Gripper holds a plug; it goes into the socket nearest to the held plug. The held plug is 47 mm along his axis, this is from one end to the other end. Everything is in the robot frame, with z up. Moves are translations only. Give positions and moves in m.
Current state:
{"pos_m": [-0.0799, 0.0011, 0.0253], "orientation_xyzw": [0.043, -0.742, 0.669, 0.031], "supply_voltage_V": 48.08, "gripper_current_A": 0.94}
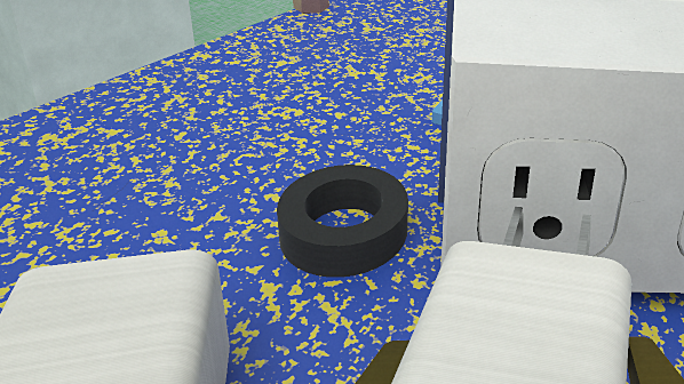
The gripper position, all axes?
[-0.0799, 0.0011, 0.0253]
